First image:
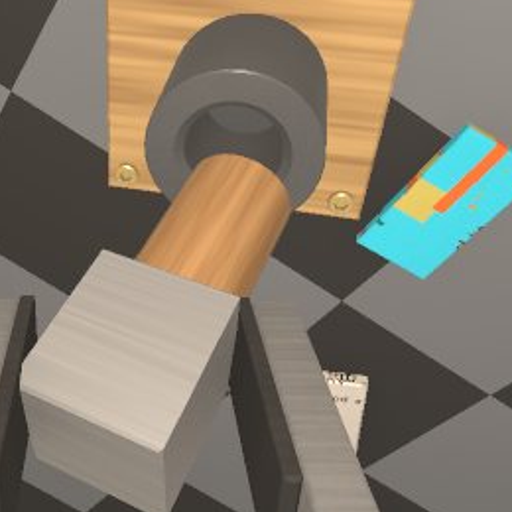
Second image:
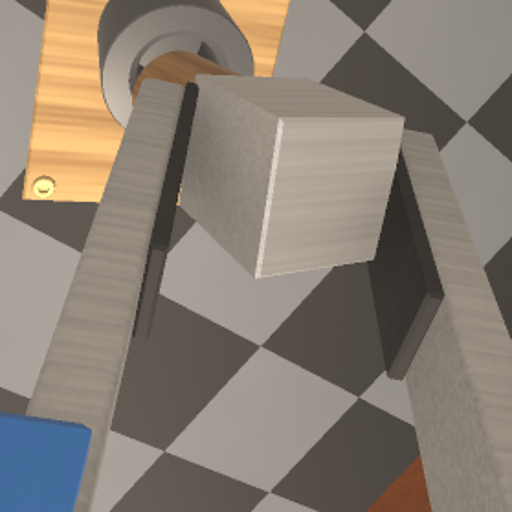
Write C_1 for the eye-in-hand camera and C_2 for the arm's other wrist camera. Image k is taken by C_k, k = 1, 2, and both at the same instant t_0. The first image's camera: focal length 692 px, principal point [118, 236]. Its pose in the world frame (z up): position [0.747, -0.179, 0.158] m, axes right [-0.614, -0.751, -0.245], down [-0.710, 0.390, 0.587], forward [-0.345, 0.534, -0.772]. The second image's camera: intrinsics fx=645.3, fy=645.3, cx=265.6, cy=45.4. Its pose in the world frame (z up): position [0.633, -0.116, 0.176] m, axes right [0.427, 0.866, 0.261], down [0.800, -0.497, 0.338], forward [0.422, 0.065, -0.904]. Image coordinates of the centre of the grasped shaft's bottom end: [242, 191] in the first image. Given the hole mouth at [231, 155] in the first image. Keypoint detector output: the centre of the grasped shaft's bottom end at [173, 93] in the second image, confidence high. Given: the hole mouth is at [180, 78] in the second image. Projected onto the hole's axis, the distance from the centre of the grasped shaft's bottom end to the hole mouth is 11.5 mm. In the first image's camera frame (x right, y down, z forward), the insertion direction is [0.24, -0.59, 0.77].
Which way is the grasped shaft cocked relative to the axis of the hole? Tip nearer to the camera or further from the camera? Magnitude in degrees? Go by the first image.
12° nearer
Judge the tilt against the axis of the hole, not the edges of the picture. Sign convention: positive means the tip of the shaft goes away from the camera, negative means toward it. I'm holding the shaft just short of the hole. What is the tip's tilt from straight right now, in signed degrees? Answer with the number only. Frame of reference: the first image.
-12
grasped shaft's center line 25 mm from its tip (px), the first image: [188, 284]
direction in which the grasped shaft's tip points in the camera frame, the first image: [0.47, -0.67, 0.58]
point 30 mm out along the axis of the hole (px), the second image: [201, 137]
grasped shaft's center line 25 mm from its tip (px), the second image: [225, 126]
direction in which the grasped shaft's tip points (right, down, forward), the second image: [-0.51, -0.18, 0.84]
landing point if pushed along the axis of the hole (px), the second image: [166, 73]
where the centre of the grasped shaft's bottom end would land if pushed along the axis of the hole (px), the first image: [248, 160]
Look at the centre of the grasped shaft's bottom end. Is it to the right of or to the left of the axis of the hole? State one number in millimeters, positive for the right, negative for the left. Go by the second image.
-3
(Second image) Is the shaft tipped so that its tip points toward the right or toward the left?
Its tip points toward the left.
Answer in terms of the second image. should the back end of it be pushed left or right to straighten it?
left
